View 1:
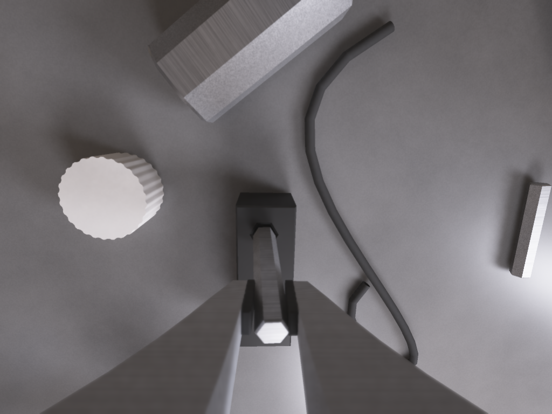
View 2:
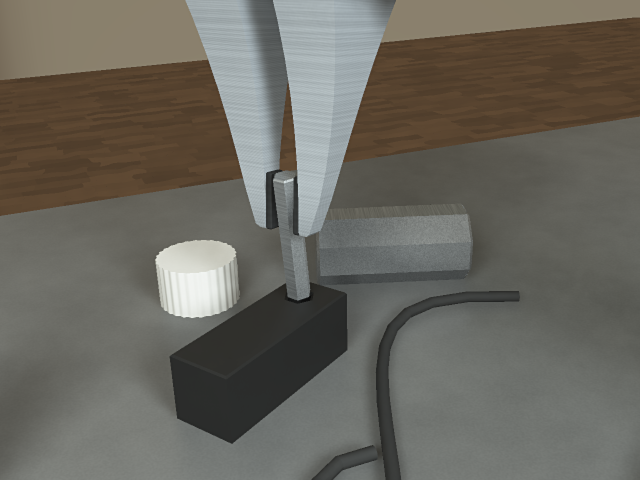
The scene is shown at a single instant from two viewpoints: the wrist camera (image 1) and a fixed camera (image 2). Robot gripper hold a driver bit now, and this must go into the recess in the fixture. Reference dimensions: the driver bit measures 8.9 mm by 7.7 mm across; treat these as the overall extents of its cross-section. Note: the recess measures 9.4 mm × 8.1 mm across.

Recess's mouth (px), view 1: (264, 234)
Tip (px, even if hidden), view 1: (264, 235)
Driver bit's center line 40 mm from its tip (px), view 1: (270, 309)
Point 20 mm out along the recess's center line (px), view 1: (264, 255)
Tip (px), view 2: (299, 294)
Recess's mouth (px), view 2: (299, 296)
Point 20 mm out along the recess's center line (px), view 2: (297, 245)
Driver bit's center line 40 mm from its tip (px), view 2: (287, 197)
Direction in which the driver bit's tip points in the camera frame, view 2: [0.08, 0.84, 0.53]
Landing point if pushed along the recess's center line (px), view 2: (299, 296)
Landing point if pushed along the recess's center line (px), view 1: (264, 234)
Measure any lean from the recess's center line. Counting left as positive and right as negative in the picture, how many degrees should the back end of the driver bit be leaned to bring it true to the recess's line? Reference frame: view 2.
-4°
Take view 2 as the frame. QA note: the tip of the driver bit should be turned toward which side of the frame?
Left
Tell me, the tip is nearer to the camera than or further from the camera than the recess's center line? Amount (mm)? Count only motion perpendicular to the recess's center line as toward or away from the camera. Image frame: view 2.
0.0 mm
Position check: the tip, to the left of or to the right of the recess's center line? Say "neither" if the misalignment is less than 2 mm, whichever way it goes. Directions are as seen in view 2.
neither
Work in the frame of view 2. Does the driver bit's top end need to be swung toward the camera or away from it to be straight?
The top end needs to be swung away from the camera.
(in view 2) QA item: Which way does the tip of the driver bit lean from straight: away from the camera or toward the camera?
The tip leans 8° away from the camera.
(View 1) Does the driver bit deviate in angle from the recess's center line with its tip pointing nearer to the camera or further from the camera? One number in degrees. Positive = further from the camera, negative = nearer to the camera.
-9
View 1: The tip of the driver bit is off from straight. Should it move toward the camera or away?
away
